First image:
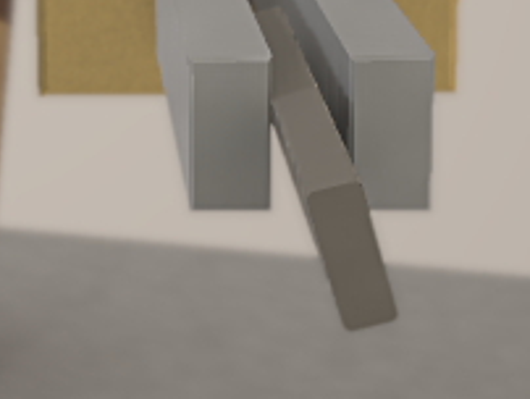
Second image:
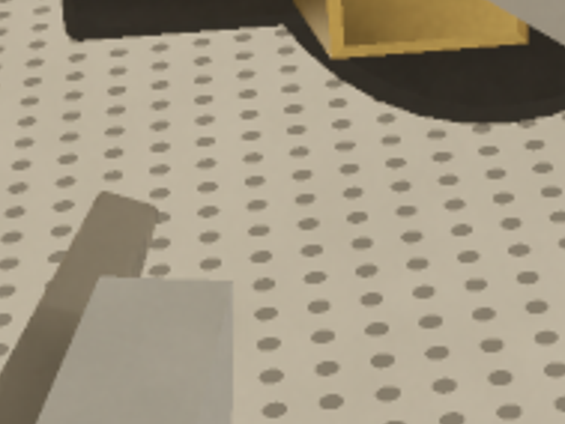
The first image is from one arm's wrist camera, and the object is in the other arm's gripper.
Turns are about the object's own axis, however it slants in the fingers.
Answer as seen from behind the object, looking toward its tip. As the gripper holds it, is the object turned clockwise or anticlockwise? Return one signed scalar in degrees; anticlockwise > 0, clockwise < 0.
-15

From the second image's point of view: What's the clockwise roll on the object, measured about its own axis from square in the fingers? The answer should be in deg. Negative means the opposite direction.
+15

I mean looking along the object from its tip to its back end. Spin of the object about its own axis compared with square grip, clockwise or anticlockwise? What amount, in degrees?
anticlockwise, 15°
